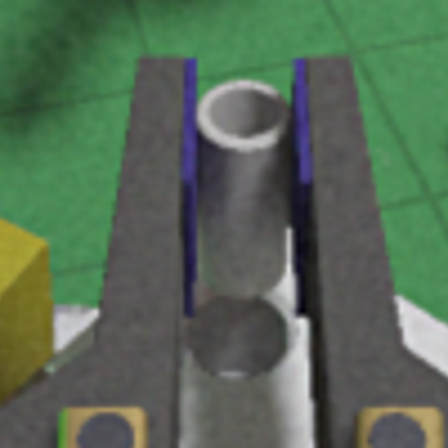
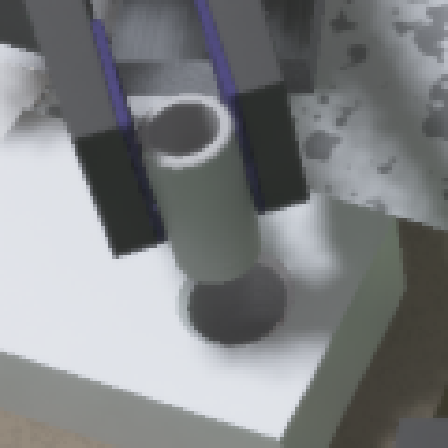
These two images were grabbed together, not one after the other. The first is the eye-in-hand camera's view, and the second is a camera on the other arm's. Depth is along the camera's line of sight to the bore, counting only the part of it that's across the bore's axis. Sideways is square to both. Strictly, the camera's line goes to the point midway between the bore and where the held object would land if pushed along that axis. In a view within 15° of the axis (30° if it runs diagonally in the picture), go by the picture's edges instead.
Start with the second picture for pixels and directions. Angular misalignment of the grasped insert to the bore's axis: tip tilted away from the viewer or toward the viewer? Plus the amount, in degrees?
0°
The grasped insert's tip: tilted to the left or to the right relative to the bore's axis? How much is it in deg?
0°
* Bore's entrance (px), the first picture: (238, 328)
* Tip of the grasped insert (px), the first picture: (242, 261)
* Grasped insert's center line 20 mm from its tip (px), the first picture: (244, 131)
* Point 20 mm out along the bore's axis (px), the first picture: (239, 206)
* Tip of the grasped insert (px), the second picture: (218, 247)
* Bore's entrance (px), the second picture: (236, 297)
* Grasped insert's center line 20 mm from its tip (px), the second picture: (188, 144)
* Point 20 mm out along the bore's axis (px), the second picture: (209, 202)
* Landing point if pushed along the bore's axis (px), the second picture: (232, 298)
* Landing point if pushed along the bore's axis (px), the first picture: (242, 327)
